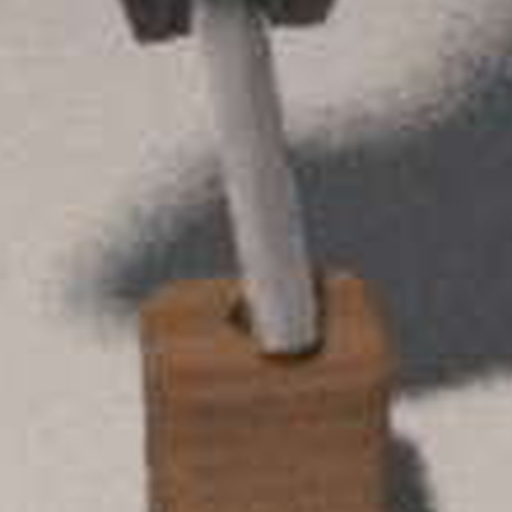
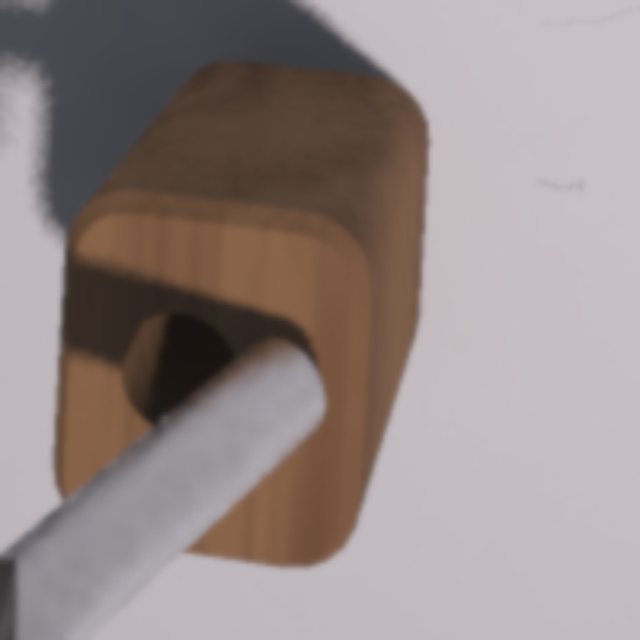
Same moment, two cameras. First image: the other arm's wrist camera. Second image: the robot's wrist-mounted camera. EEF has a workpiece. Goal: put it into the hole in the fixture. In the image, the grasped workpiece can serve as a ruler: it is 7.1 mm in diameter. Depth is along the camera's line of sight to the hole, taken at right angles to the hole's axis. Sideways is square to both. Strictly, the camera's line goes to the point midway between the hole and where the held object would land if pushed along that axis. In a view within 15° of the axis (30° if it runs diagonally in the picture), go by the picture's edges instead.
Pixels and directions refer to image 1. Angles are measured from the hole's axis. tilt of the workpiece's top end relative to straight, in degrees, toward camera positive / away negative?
-22°
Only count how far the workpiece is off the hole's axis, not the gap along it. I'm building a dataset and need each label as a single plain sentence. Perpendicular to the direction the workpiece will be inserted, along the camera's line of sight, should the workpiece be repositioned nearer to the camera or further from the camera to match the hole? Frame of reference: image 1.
It should be repositioned further from the camera.
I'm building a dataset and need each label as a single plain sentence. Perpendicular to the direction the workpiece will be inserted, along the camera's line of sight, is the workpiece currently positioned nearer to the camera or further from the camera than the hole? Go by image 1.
It is positioned nearer to the camera.
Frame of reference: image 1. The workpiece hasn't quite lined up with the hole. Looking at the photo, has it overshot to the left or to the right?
It has overshot to the right.
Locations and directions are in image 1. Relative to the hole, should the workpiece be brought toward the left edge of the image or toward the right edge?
It should be brought toward the left edge.
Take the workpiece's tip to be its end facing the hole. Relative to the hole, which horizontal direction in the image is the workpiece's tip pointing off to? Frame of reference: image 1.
Right
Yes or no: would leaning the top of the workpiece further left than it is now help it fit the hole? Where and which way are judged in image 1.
no
